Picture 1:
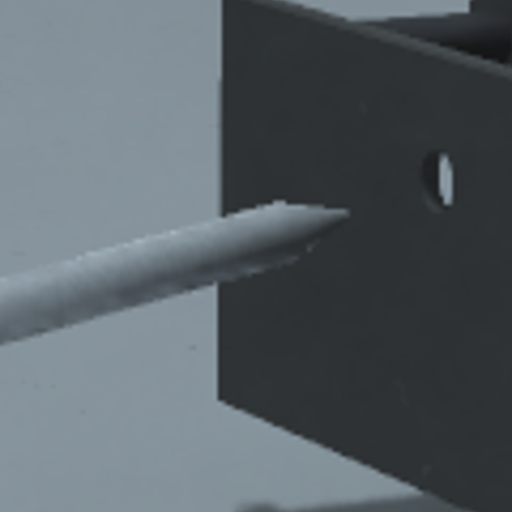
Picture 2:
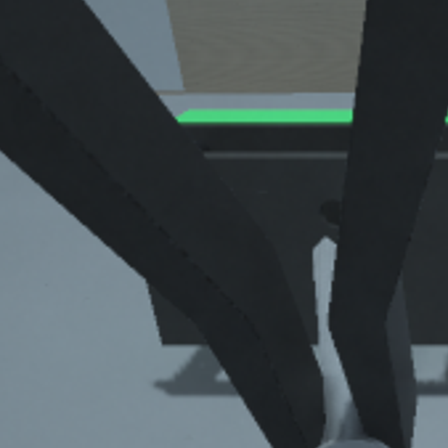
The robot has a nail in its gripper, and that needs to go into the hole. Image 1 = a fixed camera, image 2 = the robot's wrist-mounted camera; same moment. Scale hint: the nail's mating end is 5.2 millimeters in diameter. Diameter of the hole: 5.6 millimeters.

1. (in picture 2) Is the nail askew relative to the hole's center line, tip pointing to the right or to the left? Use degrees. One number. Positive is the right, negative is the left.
-15

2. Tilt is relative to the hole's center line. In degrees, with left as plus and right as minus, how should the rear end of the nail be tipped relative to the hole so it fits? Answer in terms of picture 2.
+15°

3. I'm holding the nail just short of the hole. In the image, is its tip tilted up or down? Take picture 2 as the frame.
Up

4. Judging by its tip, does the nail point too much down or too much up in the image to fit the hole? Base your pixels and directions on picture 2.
up

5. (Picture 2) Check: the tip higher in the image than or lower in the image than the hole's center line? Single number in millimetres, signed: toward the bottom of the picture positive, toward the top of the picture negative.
2.2

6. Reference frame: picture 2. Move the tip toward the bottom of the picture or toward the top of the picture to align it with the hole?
up

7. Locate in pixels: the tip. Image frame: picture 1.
[347, 214]

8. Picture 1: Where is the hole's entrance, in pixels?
[436, 181]

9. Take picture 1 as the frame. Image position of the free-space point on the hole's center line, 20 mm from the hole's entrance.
[232, 199]

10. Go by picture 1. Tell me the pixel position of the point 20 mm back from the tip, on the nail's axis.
[176, 262]

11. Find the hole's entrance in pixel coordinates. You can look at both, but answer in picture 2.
[334, 213]

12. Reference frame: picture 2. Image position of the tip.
[325, 239]

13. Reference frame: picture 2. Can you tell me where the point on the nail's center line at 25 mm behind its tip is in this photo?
[332, 295]

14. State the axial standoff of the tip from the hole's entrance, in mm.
8.9

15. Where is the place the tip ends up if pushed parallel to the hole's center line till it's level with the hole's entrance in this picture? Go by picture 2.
[336, 224]

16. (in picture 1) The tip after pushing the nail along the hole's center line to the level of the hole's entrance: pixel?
[437, 206]

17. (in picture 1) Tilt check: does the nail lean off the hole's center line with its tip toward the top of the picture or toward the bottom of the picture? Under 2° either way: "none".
up

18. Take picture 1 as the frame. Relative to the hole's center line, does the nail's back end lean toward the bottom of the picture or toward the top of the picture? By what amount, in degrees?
8° down

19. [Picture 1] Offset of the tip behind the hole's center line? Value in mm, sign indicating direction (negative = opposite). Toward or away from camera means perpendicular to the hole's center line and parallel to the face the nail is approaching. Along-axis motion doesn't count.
0.3

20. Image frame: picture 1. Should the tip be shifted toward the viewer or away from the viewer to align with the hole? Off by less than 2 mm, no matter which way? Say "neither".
neither

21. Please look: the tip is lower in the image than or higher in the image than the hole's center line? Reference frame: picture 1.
lower

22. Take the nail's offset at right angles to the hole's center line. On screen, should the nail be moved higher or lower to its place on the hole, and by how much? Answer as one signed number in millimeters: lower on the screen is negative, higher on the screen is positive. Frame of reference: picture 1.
+2.2 mm
